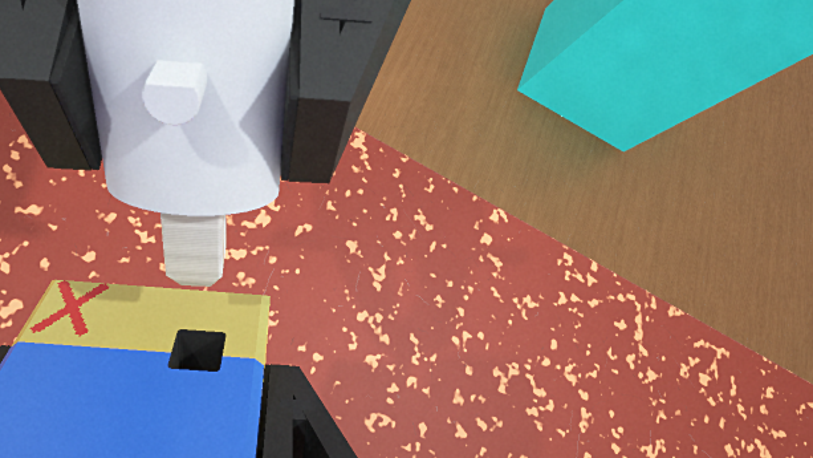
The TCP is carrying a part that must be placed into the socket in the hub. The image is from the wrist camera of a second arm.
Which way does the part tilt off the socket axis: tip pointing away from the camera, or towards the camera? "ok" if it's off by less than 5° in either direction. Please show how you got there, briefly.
If it were straight, the part would be seen about 49° from end-on
It's seen about 46° from end-on
Its tail end leans 49 - 46 = 3° towards the camera, so its tip points away from the camera
Answer: ok
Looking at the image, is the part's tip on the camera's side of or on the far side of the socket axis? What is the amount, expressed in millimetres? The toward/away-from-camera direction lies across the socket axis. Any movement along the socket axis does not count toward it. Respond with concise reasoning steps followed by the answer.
Tip at x=197, y=274, socket at x=197, y=349
Gap along the axis ≈ 10.5 mm
Pushed straight in, it lands at x=199, y=338
Its miss has a component of 10.9 px away from the camera
Scale that way ≈ 6.25 px/mm
Offset = 10.9 / 6.25 = 1.7 mm
Answer: 1.7 mm to the far side
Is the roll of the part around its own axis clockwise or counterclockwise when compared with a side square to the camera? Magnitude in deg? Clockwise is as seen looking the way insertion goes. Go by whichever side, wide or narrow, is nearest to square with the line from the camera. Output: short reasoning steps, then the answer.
Across its tip, its midline runs from x=181, y=274 to x=213, y=275
Square to the camera, that would run from x=181, y=275 to x=213, y=273
So it's rolled about 9° clockwise
Answer: 9° clockwise
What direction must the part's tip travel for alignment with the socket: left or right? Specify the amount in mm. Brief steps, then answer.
Tip at x=197, y=274, socket at x=197, y=349
Gap along the axis ≈ 10.5 mm
Pushed straight in, it lands at x=199, y=338
Its miss has a component of 2.3 px right
Scale that way ≈ 8.28 px/mm
Offset = 2.3 / 8.28 = 0.3 mm
Answer: 0.3 mm left
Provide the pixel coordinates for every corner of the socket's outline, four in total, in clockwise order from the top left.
x=177, y=328, x=226, y=332, x=219, y=372, x=166, y=368
